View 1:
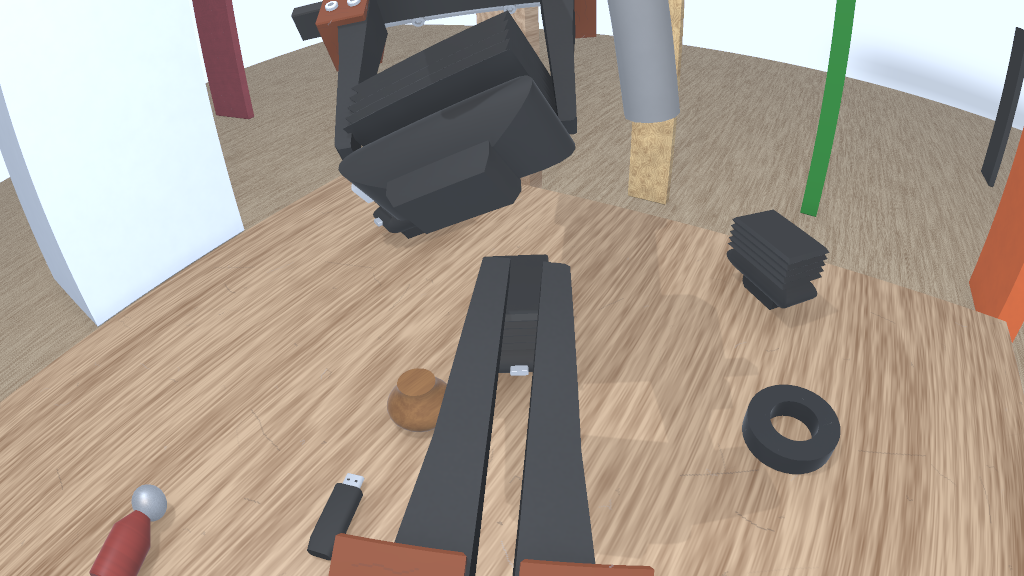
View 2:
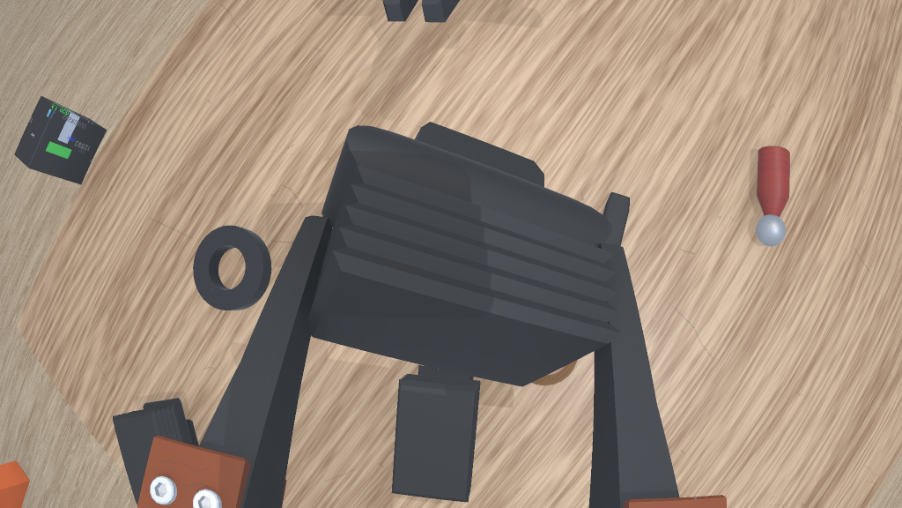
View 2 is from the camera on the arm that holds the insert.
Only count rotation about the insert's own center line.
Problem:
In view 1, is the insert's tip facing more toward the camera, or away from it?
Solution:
toward

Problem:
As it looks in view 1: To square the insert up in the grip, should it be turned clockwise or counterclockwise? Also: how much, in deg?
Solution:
21.3 degrees clockwise

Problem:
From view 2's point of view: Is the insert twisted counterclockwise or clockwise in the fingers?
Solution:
clockwise

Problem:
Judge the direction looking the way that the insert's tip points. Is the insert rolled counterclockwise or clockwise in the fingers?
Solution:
clockwise
